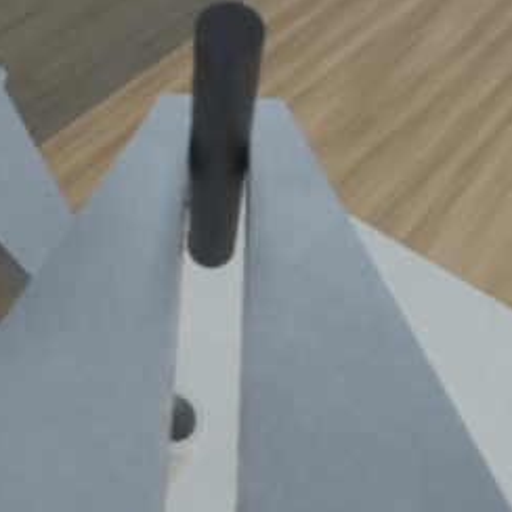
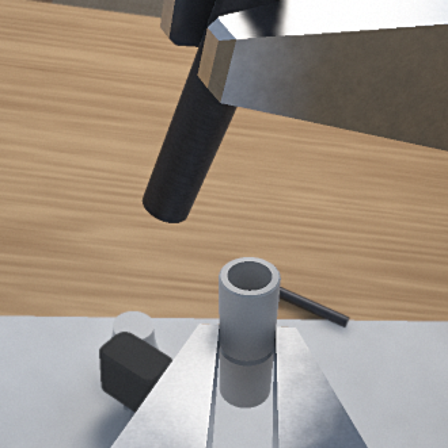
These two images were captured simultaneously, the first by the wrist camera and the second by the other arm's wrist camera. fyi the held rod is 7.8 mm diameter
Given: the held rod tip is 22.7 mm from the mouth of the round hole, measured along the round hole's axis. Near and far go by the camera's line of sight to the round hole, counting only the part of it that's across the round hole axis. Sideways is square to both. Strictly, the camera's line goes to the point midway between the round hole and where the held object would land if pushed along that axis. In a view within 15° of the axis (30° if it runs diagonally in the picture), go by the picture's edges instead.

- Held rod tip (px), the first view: (211, 245)
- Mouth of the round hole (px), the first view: (169, 416)
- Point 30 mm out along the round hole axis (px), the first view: (224, 305)
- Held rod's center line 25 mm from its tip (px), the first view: (217, 171)
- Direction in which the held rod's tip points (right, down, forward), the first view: [0.01, 0.55, 0.84]
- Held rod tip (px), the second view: (165, 206)
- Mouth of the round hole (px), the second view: (249, 275)
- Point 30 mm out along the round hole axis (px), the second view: (255, 136)
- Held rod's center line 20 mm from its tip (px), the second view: (210, 98)
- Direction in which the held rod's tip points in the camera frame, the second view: [-0.37, 0.62, 0.69]
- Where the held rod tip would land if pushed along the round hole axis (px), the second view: (173, 307)
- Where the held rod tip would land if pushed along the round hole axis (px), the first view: (174, 327)
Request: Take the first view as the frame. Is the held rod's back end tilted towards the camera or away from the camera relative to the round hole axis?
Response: Towards
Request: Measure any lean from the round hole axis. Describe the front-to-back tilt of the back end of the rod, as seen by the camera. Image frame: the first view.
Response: Leaning toward the camera
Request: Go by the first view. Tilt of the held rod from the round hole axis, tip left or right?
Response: Right
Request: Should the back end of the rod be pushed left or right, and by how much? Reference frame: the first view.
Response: Right, 7°
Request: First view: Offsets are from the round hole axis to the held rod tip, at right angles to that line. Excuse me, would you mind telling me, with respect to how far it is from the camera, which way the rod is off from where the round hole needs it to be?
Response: Too far from the camera
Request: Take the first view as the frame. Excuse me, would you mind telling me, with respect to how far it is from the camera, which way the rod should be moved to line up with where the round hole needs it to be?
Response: Nearer the camera
